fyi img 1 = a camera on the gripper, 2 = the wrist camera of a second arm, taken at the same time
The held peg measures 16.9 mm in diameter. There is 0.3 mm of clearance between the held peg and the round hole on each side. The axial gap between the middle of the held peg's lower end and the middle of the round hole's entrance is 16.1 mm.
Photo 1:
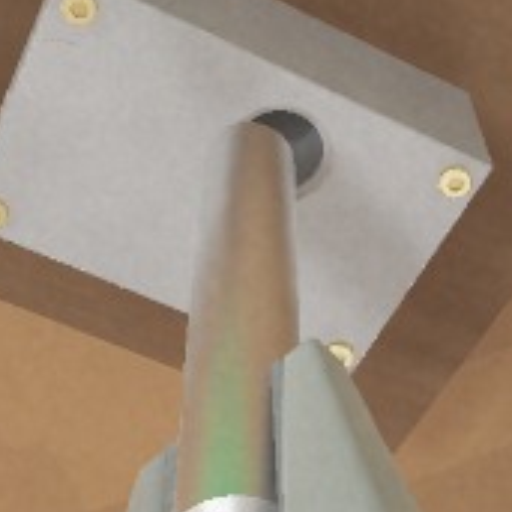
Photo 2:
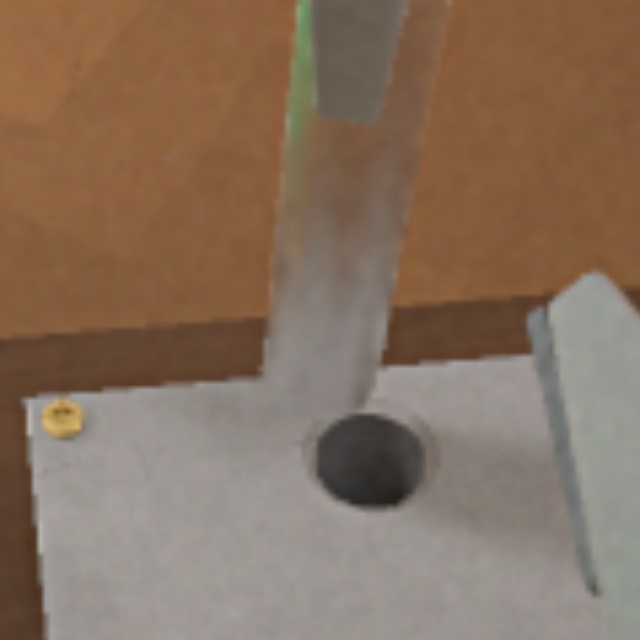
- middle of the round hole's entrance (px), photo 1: (279, 155)
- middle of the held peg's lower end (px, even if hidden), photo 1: (247, 159)
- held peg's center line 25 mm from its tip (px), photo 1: (246, 231)
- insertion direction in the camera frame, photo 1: [0.01, -0.62, 0.79]
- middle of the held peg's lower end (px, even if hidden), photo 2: (318, 377)
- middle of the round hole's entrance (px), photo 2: (371, 453)
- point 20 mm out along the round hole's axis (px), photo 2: (385, 377)
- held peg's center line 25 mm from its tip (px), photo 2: (333, 275)
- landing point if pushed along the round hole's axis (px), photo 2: (310, 439)
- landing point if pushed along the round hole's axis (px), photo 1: (247, 121)
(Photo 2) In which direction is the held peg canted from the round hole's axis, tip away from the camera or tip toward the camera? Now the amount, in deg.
2° away
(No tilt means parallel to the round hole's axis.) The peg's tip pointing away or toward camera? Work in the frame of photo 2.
away
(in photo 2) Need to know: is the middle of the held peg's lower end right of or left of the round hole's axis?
left
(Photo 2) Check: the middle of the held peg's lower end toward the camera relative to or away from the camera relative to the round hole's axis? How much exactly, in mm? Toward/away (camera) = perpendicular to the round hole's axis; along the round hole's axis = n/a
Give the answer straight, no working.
1.0 mm away
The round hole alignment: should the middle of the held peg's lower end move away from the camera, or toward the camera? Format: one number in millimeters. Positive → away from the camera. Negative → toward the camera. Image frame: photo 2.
-1.0
